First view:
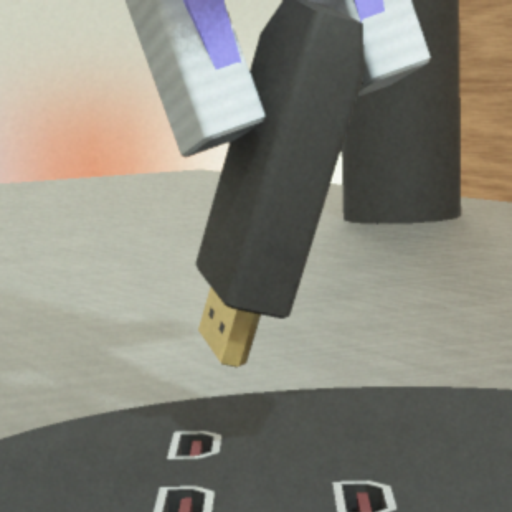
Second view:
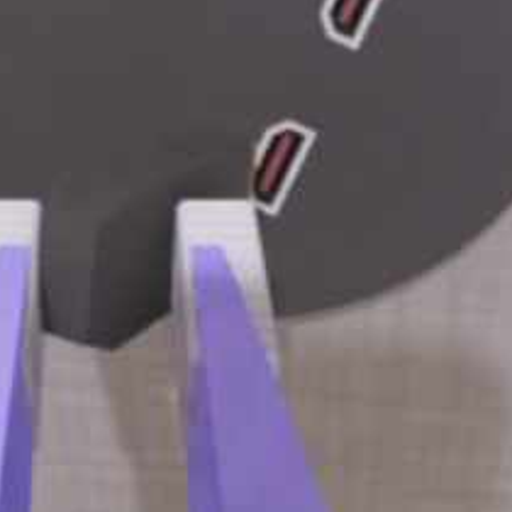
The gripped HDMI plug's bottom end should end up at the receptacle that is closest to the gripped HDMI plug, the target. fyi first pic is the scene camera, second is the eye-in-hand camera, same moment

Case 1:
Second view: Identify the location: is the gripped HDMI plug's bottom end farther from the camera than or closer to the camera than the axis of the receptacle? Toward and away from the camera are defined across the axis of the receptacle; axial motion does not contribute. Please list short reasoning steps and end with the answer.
The second view: tip at x=239, y=185, receptacle at x=274, y=165
The first view: tip at x=223, y=350, receptacle at x=195, y=444
Let g be the gap along the axis, d the offset away from the second view's camera, and s the offset to the right in the second view
s ≈ -4.5 mm
In the second view it looks 4.3 mm out along the axis: 0.43 g + 0.9 d + 0.03 s = 4.3
In the first view it looks 13.5 mm out along the axis: 0.97 g + 0.23 d - 0.02 s = 13.5
Solving: g = 14.3 mm, d = -1.9 mm
Final answer: Closer
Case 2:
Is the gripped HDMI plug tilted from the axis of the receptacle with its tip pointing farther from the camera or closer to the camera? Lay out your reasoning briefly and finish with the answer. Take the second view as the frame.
Tip at x=239, y=185
30 mm back along its center line: x=147, y=232
If it were straight, that would be at x=204, y=289
The difference has a component of 30.1 px closer to the camera
At about 6.74 px/mm, that's 30.1 / 6.74 = 4.5 mm
Its tail end leans asin(4.5 / 30) = 9° that way, so its tip points farther from the camera
Final answer: Farther
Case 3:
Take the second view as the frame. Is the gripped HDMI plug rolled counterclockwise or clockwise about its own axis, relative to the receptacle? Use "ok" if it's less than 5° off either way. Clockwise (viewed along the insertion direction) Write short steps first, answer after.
Across its tip, its midline runs from x=232, y=228 to x=246, y=141
Matched to the receptacle, that would run from x=221, y=223 to x=258, y=146
So it's rolled about 17° counterclockwise
Final answer: Counterclockwise
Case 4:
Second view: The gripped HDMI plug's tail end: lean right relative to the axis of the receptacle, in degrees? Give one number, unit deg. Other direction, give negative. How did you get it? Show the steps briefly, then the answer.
Tip at x=239, y=185
30 mm back along its center line: x=147, y=232
If it were straight, that would be at x=204, y=289
The difference has a component of 70.4 px left
At about 7.96 px/mm, that's 70.4 / 7.96 = 8.8 mm
Its tail end leans asin(8.8 / 30) = 17° that way, so its tip points right
Final answer: -17
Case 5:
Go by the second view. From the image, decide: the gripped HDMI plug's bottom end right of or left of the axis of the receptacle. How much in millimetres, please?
4.5 mm left
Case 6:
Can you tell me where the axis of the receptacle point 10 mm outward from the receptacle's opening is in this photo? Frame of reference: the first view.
x=192, y=378
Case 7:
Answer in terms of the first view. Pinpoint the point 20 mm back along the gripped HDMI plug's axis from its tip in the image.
x=261, y=219
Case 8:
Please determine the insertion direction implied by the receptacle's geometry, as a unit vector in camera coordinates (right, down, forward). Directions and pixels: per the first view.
[0.05, 0.96, 0.26]
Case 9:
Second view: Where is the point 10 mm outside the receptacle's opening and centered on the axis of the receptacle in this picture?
x=267, y=192
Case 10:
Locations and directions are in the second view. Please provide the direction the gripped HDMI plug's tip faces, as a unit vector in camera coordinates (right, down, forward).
[0.50, -0.26, 0.82]
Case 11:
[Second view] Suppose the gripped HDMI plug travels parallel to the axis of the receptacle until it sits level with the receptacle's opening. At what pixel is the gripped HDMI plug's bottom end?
x=251, y=147
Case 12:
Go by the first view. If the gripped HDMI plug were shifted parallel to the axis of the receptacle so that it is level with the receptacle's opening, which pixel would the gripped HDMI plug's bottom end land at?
x=226, y=445
